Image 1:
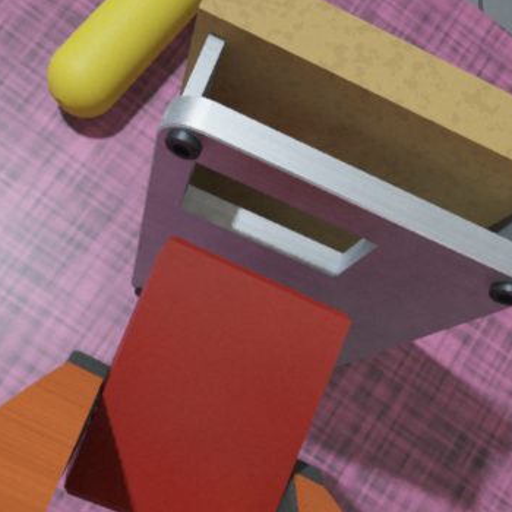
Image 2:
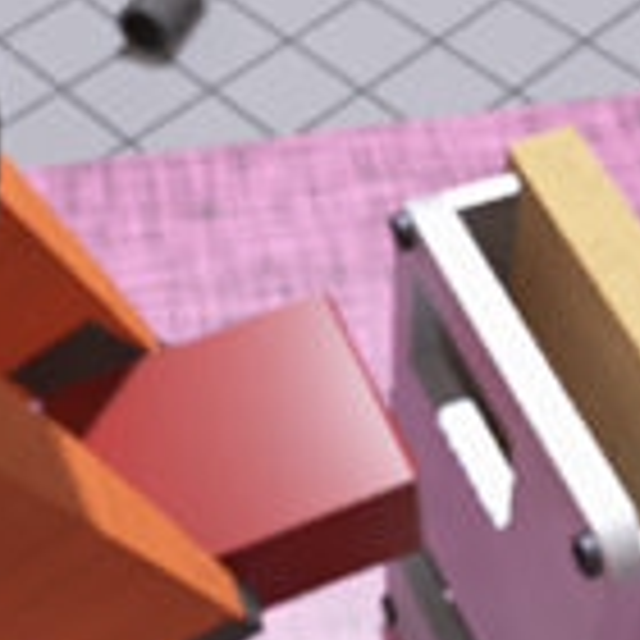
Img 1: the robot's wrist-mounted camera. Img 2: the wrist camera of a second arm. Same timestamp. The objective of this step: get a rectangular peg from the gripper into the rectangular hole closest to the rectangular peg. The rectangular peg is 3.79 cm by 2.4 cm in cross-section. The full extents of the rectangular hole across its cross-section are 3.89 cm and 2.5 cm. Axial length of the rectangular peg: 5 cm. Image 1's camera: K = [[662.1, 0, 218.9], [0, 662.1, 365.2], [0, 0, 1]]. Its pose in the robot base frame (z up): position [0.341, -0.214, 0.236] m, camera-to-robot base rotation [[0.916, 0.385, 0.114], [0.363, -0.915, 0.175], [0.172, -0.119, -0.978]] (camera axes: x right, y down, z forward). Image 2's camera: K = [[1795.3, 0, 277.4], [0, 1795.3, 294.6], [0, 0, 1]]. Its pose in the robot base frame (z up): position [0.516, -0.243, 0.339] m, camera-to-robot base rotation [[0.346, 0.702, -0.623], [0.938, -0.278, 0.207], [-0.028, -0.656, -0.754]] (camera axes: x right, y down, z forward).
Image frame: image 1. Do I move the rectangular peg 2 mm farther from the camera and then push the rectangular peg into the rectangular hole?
Not yet. Swing the rectangular peg's back end 7° closer to the camera, pivoting on its leading end. Turn it 4° counterclockwise, as seen from its back end. Then make that move, and slide it straight in.

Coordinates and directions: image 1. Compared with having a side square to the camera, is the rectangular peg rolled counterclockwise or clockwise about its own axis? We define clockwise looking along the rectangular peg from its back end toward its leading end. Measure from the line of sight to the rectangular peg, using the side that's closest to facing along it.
Clockwise
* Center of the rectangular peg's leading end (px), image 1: (249, 282)
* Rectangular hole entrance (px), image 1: (271, 225)
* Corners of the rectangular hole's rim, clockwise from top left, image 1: (194, 161), (378, 245), (334, 277), (179, 208)
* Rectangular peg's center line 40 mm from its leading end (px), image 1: (174, 466)
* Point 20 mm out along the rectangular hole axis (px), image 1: (237, 311)
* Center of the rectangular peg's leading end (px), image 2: (377, 417)
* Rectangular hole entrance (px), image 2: (456, 399)
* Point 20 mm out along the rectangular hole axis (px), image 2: (343, 435)
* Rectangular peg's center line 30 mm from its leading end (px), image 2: (204, 484)
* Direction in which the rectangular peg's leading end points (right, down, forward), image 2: [0.93, -0.35, 0.12]
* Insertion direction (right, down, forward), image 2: [0.94, -0.28, 0.21]
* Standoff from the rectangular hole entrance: 14 mm
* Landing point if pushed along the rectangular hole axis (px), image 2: (457, 392)
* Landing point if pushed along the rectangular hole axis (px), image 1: (273, 222)

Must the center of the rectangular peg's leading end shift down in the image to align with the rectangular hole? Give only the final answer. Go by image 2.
Yes

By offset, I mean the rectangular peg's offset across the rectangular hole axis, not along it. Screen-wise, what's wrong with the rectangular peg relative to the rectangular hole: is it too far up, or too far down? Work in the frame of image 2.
It's too far up on the screen.
